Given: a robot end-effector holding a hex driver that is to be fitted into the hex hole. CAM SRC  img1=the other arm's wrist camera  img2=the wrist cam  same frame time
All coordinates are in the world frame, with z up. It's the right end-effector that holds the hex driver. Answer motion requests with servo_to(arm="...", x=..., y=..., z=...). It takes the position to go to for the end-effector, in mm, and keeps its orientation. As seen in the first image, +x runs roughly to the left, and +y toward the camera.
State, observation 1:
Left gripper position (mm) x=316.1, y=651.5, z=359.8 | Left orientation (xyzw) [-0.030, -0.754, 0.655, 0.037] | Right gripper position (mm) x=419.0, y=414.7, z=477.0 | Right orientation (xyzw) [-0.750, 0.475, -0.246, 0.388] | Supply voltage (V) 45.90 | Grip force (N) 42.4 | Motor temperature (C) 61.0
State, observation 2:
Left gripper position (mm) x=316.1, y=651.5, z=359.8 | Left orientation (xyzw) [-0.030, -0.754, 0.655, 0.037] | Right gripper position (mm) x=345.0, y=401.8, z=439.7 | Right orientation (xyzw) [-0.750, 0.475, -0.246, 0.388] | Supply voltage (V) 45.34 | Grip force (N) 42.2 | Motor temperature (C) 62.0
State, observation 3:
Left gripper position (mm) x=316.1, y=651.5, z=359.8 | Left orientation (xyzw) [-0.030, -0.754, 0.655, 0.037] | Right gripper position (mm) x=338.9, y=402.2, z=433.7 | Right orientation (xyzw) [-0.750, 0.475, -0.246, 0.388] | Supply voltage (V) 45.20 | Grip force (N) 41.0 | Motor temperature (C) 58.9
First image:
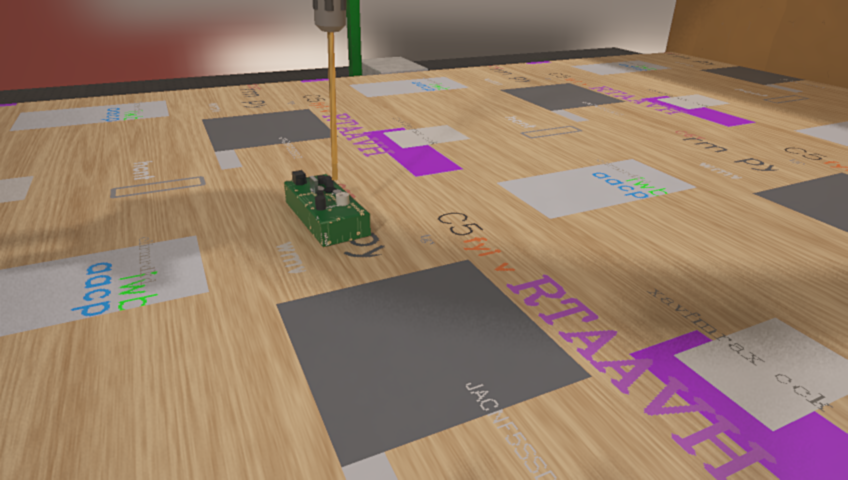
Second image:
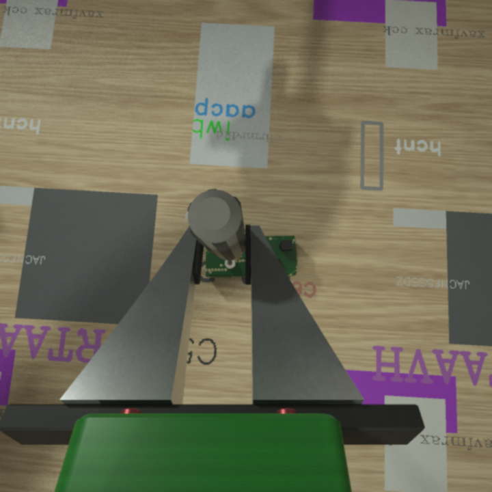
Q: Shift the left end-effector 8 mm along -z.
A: servo_to(arm="left", x=316.1, y=651.5, z=351.8)

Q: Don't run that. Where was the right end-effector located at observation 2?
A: x=345.0, y=401.8, z=439.7

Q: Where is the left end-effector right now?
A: x=316.1, y=651.5, z=359.8
